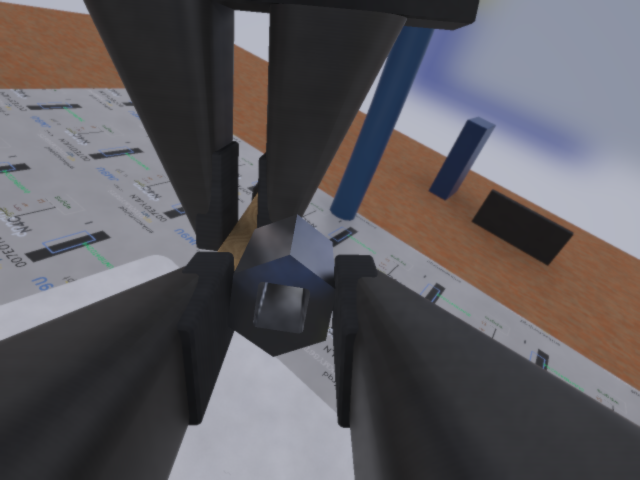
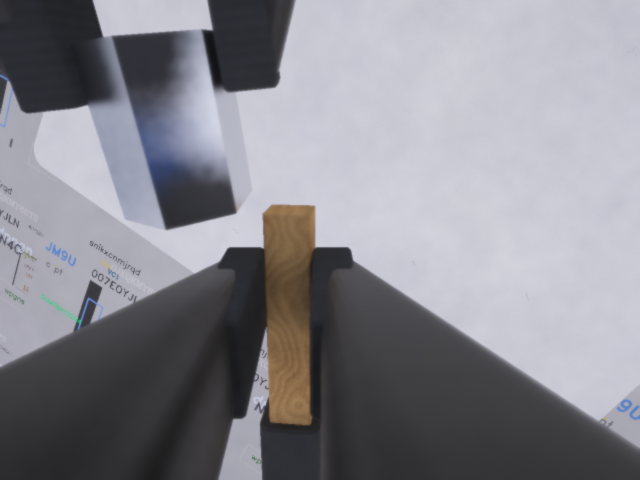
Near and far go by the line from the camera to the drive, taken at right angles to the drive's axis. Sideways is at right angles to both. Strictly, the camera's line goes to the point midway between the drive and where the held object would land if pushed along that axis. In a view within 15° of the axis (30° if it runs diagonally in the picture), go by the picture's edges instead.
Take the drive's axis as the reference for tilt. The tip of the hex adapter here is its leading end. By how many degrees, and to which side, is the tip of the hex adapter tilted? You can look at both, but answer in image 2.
7.1° to the right
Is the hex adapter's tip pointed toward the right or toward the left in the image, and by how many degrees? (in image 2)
Toward the right, 7.1°
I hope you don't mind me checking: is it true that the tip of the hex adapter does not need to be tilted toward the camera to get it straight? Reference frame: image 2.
No
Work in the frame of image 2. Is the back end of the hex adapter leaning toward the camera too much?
Yes
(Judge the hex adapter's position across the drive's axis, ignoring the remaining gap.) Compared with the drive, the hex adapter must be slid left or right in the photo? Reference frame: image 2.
Right
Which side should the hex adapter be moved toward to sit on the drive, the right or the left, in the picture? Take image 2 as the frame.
right
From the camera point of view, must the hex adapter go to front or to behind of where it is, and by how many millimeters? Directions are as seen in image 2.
To behind, 6.0 mm
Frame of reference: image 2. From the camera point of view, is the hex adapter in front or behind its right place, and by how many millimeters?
In front, 6.0 mm
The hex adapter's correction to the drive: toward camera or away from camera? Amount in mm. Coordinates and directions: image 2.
Away from camera, 6.0 mm.
